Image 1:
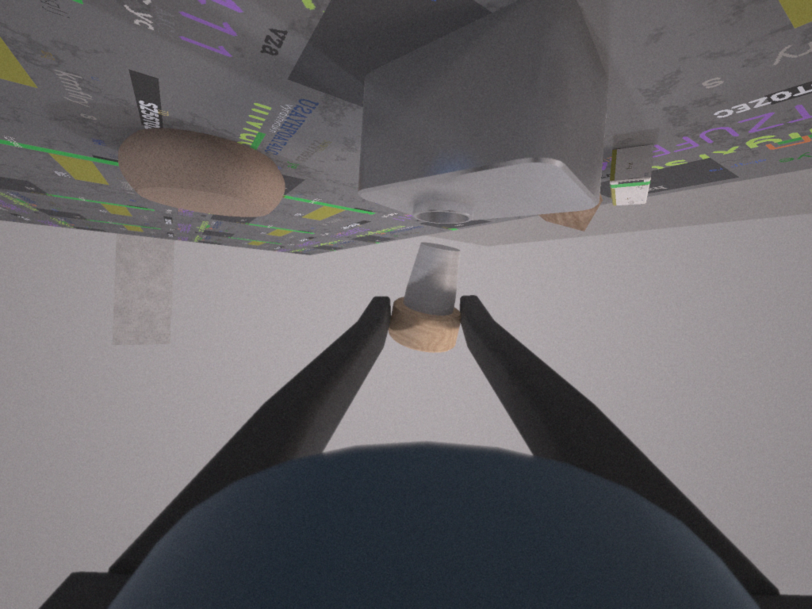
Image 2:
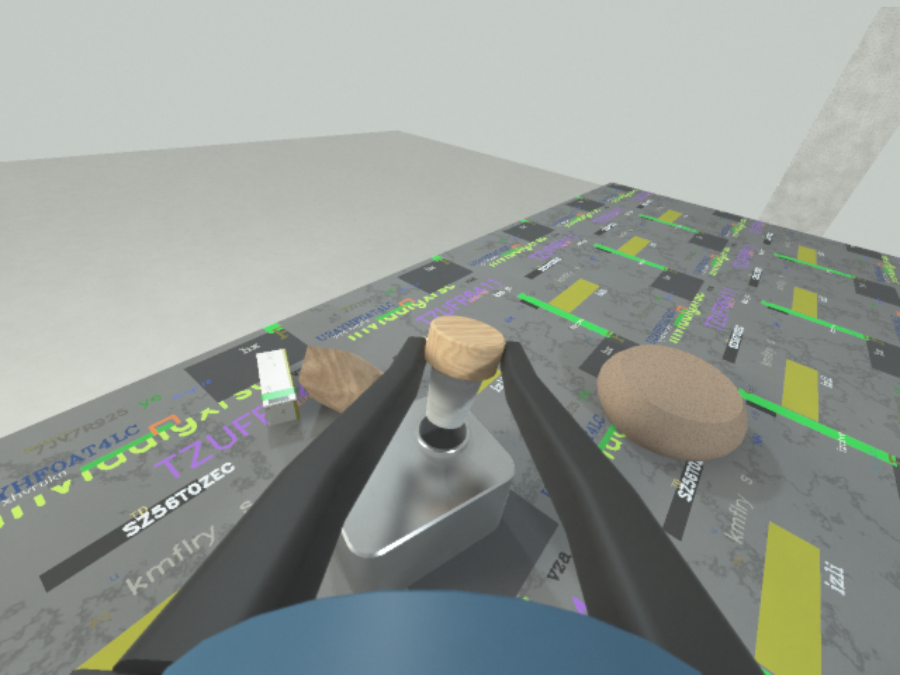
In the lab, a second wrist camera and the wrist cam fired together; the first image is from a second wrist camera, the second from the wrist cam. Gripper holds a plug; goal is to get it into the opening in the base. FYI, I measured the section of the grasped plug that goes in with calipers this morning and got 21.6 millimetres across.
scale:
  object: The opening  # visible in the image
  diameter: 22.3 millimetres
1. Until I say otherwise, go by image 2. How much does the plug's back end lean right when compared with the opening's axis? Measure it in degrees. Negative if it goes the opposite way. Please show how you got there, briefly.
Tip at (445, 416)
30 mm back along its center line: (462, 355)
If it were straight, that would be at (451, 363)
The difference has a component of 9.5 px right
At about 2.54 px/mm, that's 9.5 / 2.54 = 3.7 mm
Its back end leans asin(3.7 / 30) = 7° that way, so its tip points left
Answer: 7
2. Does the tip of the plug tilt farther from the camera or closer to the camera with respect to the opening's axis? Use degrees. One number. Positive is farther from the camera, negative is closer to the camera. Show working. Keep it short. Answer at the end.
Tip at (445, 416)
30 mm back along its center line: (462, 355)
If it were straight, that would be at (451, 363)
The difference has a component of 11.8 px farther from the camera
At about 1.6 px/mm, that's 11.8 / 1.6 = 7.4 mm
Its back end leans asin(7.4 / 30) = 14° that way, so its tip points closer to the camera
Answer: -14
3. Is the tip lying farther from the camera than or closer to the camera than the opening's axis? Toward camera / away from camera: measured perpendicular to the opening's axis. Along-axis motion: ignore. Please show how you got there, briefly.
Image 2: tip at (445, 416), opening at (443, 429)
Image 1: tip at (440, 246), opening at (442, 217)
Let g be the gap along the axis, d the offset away from image 2's camera, and s the offset to the right in image 2
s ≈ 0.2 mm
In image 2 it looks 5.5 mm out along the axis: 0.65 g + 0.76 d = 5.5
In image 1 it looks 11.6 mm out along the axis: 0.98 g + 0.21 d - 0.01 s = 11.6
Solving: g = 12.6 mm, d = -3.5 mm
Answer: closer
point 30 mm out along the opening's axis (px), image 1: (437, 288)
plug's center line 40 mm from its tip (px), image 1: (422, 335)
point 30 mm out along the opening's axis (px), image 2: (449, 381)
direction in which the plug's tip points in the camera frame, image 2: [-0.24, 0.90, 0.38]
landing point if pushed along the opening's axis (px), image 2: (442, 435)
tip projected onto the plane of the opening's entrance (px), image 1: (442, 216)
